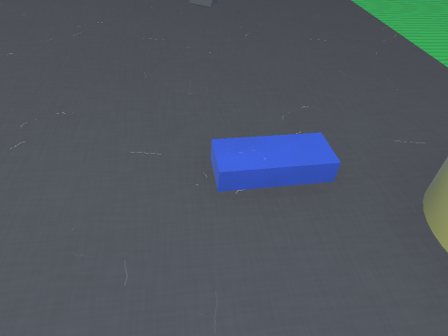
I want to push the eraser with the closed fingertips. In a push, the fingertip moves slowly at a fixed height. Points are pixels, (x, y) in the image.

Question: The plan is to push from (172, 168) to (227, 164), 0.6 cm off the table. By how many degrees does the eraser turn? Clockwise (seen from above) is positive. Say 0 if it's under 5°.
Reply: 0
